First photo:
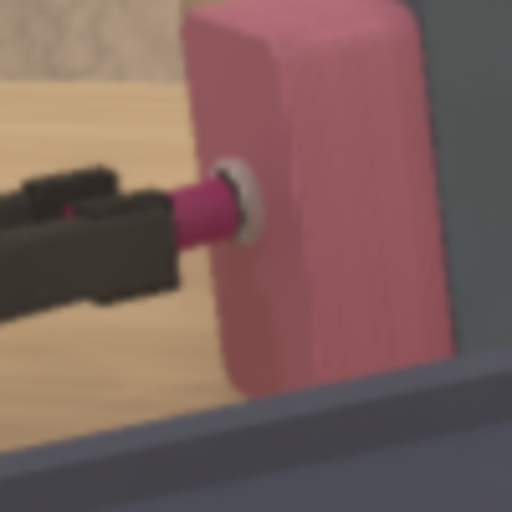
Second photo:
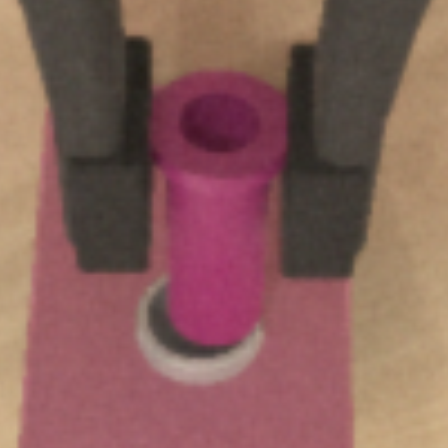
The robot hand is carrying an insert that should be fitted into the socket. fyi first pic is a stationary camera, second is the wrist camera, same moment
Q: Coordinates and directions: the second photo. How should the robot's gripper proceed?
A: Tilt the insert's tail end 2° to the near side, pivoting on its tip. Move the insert 1.7 mm left and 0.8 mm to the near side. Then guide it straight in.
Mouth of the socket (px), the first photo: (228, 204)
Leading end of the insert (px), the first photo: (222, 207)
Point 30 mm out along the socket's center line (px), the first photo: (60, 245)
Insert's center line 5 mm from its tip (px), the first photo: (195, 215)
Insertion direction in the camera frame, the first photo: [0.87, -0.25, 0.43]
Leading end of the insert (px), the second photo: (215, 307)
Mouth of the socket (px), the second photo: (199, 315)
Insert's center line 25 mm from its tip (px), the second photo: (219, 125)
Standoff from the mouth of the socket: 0.4 mm
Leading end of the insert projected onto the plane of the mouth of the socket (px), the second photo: (215, 310)
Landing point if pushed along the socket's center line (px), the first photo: (224, 207)
